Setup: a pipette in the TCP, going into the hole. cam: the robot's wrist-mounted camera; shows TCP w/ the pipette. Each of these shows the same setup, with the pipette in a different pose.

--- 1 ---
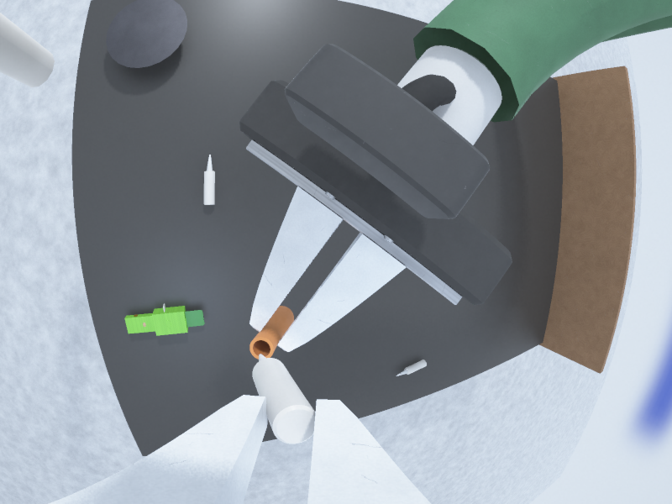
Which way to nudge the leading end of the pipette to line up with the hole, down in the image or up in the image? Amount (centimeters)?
up, 0.1 cm
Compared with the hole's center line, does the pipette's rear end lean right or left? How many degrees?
right, 21°
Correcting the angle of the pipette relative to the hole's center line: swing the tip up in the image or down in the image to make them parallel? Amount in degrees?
down, 1°
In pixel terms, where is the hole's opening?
(261, 348)
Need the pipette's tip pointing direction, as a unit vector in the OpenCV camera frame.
[-0.38, -0.03, 0.93]

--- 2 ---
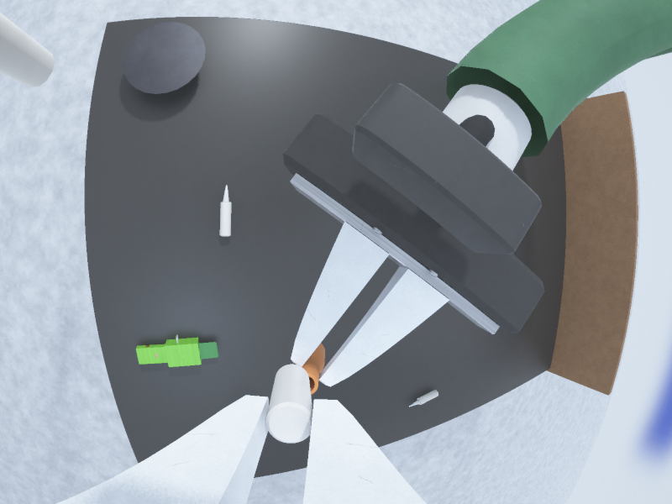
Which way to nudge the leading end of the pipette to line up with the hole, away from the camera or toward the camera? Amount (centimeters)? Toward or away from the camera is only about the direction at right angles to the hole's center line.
away, 0.8 cm
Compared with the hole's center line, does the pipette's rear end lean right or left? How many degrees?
right, 5°
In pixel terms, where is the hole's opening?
(305, 384)
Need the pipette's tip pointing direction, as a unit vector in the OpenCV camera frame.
[-0.11, 0.07, 0.99]

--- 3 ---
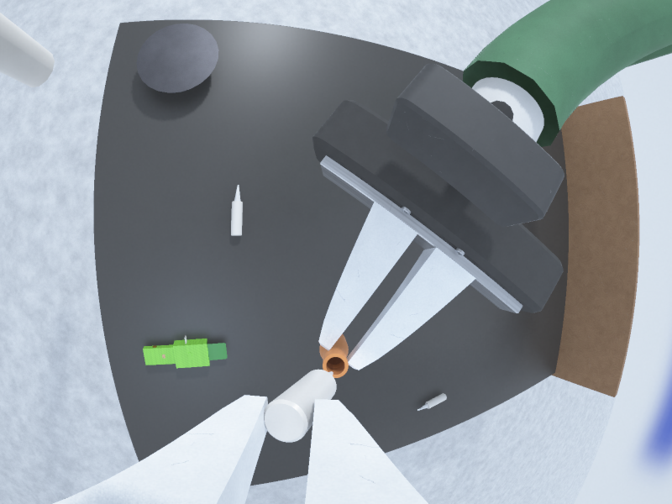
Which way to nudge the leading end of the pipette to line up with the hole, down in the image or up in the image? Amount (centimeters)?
up, 0.4 cm
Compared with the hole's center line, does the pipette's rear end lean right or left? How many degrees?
left, 13°
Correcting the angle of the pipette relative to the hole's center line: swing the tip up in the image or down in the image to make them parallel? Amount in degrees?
up, 1°
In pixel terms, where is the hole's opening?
(335, 365)
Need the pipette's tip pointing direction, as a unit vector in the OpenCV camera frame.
[0.20, 0.13, 0.97]

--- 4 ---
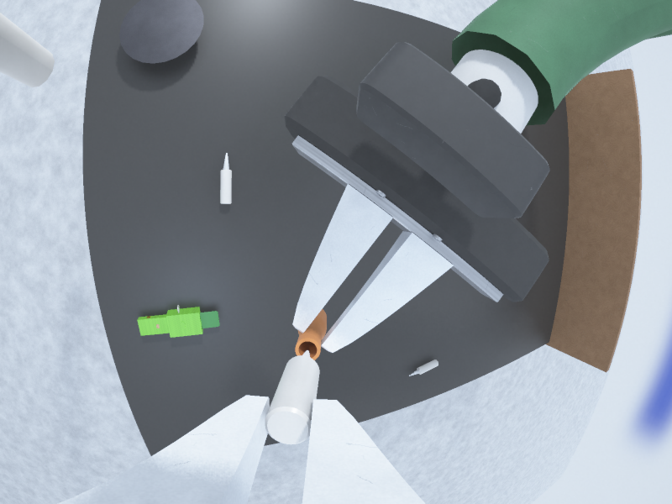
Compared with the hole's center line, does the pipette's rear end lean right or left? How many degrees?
left, 1°
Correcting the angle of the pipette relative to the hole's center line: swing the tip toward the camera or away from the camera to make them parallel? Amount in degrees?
away, 3°
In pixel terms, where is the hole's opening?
(307, 350)
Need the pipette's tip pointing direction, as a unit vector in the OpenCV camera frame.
[0.01, -0.06, 1.00]

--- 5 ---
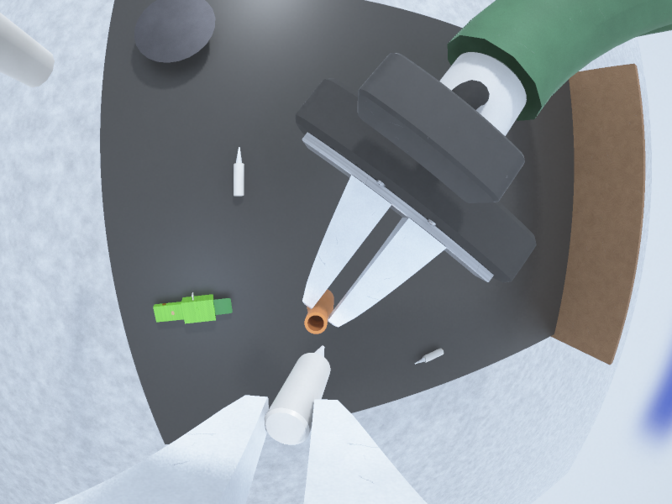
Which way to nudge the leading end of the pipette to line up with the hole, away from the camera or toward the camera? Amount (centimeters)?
toward, 0.4 cm
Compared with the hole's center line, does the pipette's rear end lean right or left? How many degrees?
left, 6°
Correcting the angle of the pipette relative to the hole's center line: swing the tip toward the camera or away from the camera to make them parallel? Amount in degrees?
away, 5°
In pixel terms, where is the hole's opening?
(315, 323)
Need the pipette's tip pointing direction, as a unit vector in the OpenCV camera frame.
[0.13, -0.11, 0.99]

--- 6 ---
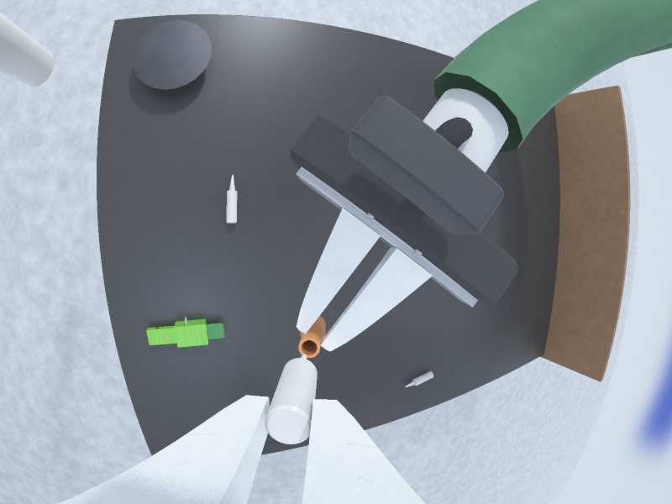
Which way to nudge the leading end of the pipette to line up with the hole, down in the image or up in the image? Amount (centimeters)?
down, 0.4 cm
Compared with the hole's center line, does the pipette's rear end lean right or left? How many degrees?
0°
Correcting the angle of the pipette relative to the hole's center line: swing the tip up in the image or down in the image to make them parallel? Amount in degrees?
down, 4°
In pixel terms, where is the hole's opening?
(309, 347)
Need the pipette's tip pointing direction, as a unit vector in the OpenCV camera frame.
[-0.02, -0.02, 1.00]

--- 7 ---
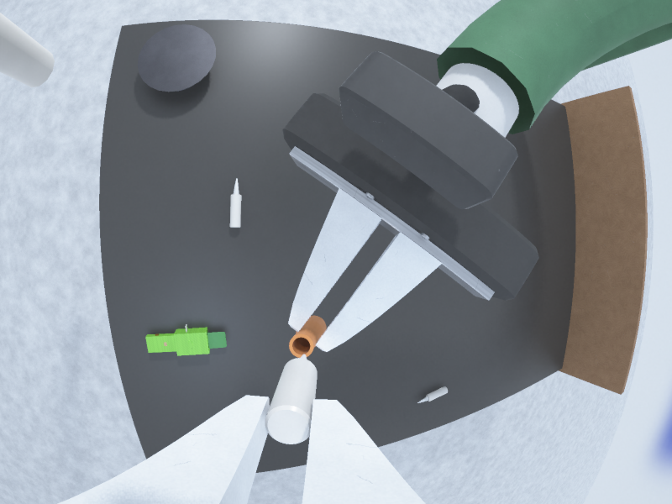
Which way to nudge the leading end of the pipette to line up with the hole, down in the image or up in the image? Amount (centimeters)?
up, 0.3 cm
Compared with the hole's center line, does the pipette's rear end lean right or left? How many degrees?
right, 2°
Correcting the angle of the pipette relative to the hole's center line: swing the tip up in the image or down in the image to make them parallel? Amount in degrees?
down, 7°
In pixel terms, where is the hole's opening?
(301, 346)
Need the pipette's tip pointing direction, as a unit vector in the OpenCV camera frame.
[-0.02, -0.02, 1.00]

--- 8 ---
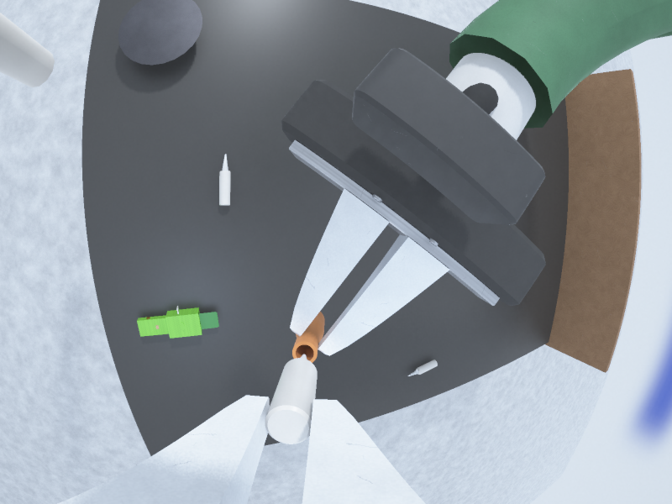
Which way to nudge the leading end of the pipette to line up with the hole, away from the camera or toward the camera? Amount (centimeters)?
0.0 cm
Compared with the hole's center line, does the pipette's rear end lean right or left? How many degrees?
0°
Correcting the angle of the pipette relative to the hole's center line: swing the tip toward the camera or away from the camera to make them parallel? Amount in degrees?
0°
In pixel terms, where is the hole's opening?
(304, 353)
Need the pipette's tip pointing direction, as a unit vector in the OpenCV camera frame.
[-0.02, -0.02, 1.00]
